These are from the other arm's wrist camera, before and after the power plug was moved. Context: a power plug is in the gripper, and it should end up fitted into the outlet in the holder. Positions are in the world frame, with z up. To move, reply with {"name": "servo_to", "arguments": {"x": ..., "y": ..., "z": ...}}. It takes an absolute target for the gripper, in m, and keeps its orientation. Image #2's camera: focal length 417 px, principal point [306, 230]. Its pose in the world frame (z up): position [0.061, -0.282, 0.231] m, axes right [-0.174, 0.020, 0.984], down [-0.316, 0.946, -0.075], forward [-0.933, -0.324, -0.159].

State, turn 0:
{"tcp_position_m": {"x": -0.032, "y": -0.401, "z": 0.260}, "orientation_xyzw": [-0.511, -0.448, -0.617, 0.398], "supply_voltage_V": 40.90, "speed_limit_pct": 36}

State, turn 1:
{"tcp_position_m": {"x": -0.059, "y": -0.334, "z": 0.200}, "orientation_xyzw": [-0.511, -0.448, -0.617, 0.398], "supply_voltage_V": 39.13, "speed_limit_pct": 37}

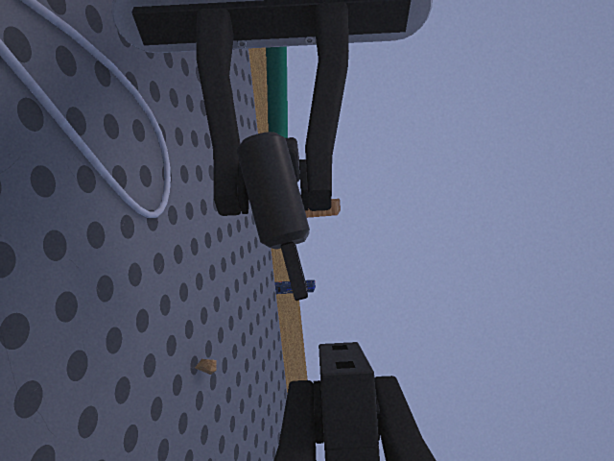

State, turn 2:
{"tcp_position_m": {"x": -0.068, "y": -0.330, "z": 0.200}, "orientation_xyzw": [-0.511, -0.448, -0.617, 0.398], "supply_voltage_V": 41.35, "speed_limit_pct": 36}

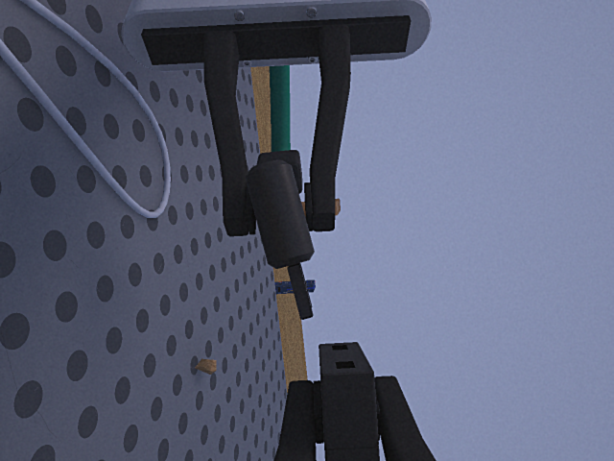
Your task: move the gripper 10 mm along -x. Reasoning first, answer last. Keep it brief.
Now at {"x": -0.068, "y": -0.330, "z": 0.200}
Move by {"x": -0.010, "y": 0.000, "z": 0.000}
x: -0.068 - 0.010 = -0.078
y: -0.330 + 0.000 = -0.330
z: 0.200 + 0.000 = 0.200
Answer: {"name": "servo_to", "arguments": {"x": -0.078, "y": -0.330, "z": 0.200}}

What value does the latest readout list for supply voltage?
41.35 V

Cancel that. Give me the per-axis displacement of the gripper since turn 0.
{"x": -0.036, "y": 0.071, "z": -0.060}
